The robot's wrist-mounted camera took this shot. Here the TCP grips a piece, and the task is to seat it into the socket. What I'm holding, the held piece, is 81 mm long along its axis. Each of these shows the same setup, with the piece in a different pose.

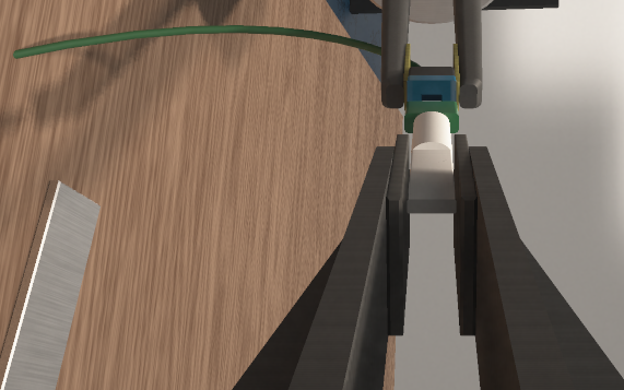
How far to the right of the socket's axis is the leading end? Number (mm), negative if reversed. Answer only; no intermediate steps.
0
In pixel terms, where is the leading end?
x=431, y=104
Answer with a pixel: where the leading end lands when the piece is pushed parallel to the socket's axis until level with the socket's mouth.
x=431, y=100
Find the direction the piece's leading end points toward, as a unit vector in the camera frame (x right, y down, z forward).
[0.00, -0.19, 0.98]

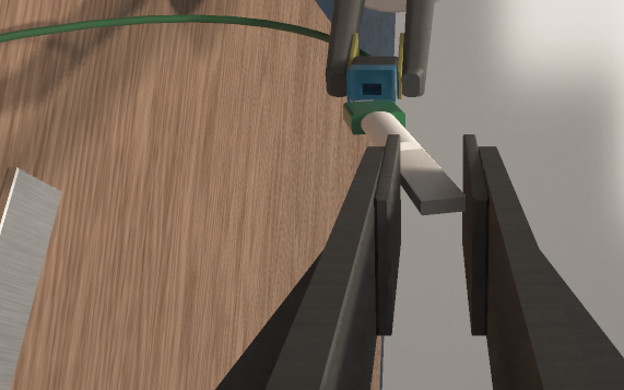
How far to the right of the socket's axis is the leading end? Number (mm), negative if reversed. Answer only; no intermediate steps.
-1
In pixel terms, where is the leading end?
x=364, y=104
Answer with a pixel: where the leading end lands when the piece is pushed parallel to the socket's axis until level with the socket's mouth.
x=368, y=93
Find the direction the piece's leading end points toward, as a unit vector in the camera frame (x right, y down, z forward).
[-0.26, -0.20, 0.95]

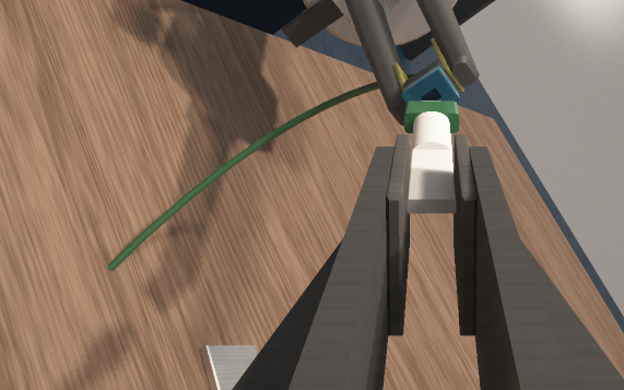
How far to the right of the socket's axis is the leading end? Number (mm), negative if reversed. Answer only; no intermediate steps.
+1
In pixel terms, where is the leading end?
x=431, y=104
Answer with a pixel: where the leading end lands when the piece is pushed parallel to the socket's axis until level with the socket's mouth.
x=432, y=92
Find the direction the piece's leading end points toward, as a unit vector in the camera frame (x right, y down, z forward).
[0.00, -0.19, 0.98]

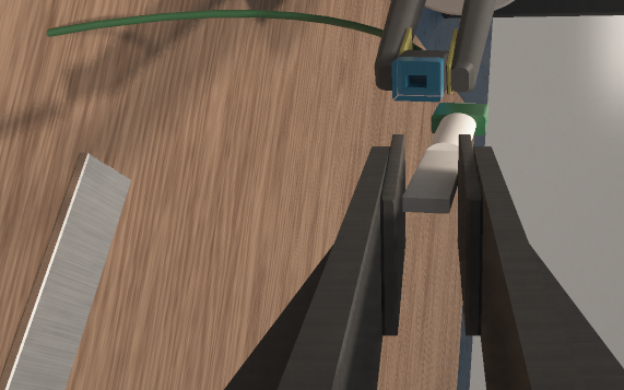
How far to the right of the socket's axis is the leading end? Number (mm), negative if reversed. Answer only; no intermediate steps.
+15
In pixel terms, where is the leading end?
x=465, y=107
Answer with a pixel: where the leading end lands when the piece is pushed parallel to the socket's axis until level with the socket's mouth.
x=467, y=102
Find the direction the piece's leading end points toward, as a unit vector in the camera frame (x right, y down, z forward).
[0.13, -0.18, 0.97]

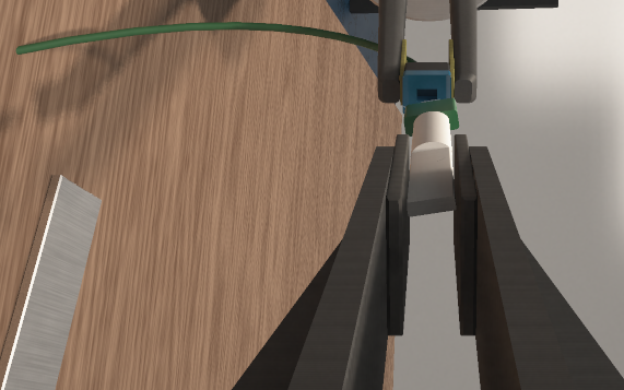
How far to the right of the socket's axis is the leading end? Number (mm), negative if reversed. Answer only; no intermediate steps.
+1
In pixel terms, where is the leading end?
x=431, y=104
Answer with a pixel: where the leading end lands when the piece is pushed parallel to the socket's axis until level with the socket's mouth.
x=431, y=97
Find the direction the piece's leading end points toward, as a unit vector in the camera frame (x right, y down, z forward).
[0.00, -0.19, 0.98]
